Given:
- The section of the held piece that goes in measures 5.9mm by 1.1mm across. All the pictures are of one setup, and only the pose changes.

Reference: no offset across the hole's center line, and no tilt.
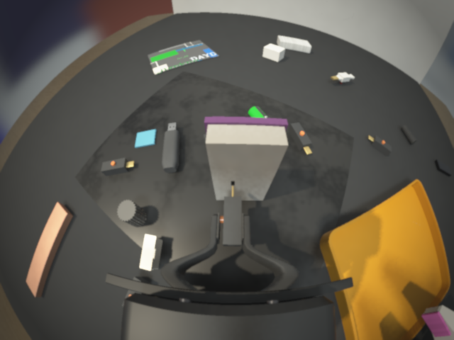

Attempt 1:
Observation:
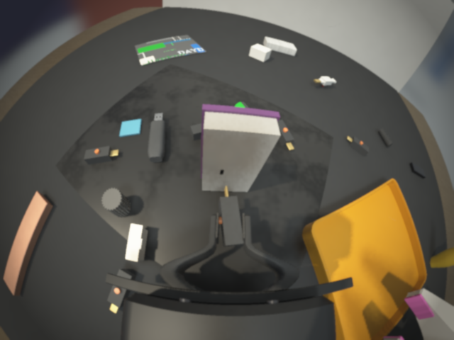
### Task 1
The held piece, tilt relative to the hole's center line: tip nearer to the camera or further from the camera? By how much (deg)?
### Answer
Nearer, 1°
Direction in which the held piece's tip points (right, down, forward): [-0.12, -0.88, 0.46]

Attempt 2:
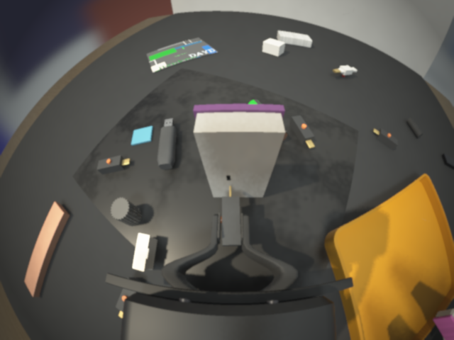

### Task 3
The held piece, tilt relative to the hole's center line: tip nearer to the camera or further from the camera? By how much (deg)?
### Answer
Nearer, 1°
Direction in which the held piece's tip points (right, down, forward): [-0.02, -0.88, 0.47]

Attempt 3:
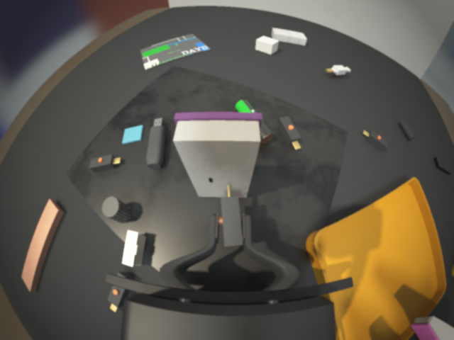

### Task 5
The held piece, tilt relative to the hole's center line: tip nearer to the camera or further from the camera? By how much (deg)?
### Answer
Nearer, 4°
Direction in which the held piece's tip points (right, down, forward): [-0.09, -0.92, 0.38]

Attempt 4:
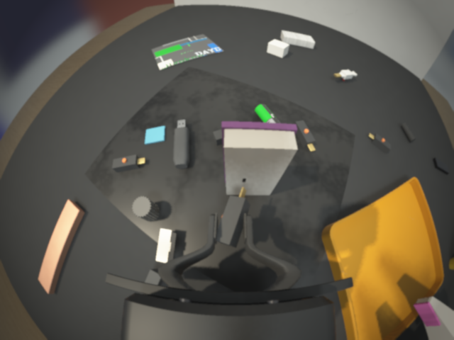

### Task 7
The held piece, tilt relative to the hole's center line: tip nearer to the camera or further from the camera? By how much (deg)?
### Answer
Further, 3°
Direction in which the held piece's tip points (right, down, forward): [0.33, -0.84, 0.43]

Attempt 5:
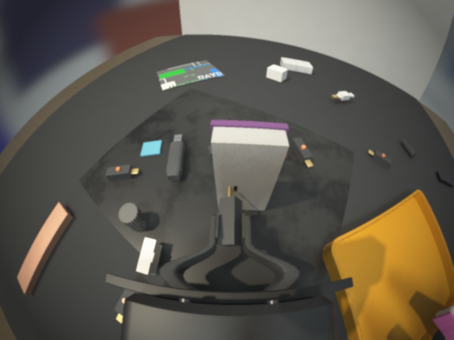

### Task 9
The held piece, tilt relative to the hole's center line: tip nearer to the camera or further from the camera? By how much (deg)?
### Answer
Nearer, 8°
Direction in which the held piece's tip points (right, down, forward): [0.02, -0.87, 0.48]
